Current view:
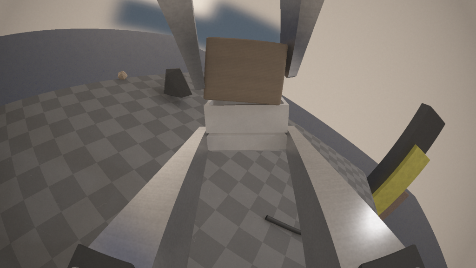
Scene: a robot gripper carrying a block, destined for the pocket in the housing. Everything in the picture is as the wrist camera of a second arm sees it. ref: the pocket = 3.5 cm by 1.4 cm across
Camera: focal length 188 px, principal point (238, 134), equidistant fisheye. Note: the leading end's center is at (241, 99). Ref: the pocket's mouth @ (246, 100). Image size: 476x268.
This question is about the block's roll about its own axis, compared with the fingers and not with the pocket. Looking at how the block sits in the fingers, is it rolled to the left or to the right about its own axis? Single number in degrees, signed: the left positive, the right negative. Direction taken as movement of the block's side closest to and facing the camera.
+9.6
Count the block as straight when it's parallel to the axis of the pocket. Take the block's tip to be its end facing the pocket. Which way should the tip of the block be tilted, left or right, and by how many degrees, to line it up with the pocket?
Right, 6.1 degrees
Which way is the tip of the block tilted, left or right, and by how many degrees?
Left, 6.1 degrees
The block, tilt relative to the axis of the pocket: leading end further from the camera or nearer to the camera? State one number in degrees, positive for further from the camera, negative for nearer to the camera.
0.0
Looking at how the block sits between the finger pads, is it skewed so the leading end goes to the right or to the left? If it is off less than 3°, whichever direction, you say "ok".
left
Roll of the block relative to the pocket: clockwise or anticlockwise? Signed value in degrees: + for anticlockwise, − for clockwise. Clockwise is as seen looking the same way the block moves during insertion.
+2.6
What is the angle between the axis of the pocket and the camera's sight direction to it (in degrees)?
77.0°
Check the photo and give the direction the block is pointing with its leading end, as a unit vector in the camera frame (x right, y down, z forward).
[-0.08, 0.92, 0.39]
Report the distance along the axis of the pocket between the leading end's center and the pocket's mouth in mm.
2 mm
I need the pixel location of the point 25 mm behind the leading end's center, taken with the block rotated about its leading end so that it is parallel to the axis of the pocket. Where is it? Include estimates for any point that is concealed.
(240, 43)
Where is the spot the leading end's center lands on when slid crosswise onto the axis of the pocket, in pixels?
(246, 96)
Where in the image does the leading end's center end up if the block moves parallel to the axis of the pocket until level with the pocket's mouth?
(242, 103)
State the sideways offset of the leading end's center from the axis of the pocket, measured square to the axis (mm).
6 mm
